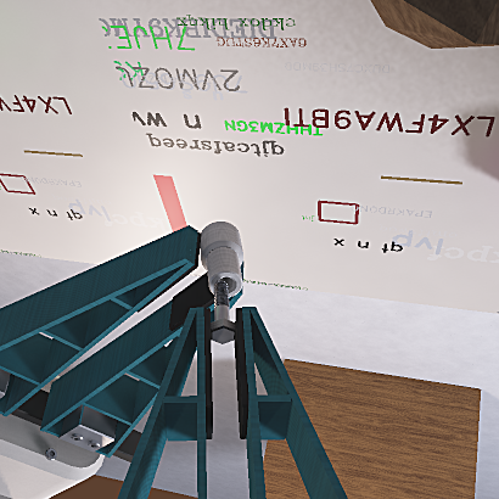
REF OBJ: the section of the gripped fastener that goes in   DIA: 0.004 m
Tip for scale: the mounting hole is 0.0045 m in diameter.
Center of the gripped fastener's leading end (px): [220, 286]
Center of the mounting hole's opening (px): [225, 285]
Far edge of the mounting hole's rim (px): [226, 291]
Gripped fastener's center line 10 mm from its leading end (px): [222, 313]
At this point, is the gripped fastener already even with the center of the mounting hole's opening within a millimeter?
Yes
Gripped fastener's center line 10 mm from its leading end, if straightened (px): [223, 309]
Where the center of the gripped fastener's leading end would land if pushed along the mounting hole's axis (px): [220, 284]
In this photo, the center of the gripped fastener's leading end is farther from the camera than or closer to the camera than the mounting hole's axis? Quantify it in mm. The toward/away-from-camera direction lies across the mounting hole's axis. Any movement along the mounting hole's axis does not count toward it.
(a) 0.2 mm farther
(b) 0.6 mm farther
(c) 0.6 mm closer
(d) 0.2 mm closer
c
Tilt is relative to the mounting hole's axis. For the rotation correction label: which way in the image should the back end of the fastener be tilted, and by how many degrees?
Right, 3°
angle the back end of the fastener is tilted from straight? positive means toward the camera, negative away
-6°
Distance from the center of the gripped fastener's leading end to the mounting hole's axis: 1.5 mm
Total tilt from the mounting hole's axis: 7°
